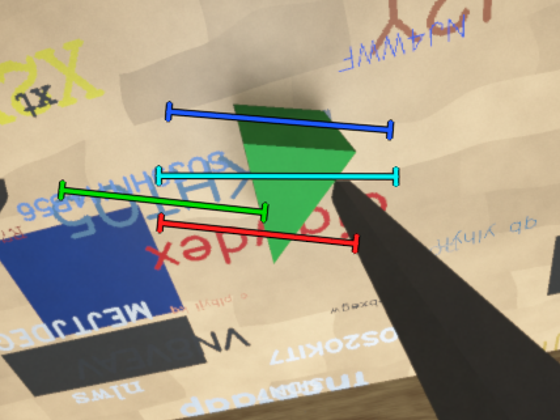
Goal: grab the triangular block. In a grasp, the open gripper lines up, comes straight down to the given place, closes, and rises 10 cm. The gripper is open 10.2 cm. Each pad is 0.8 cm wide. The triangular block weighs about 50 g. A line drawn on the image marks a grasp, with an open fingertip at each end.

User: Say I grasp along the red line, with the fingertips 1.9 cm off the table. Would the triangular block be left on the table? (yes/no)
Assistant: no
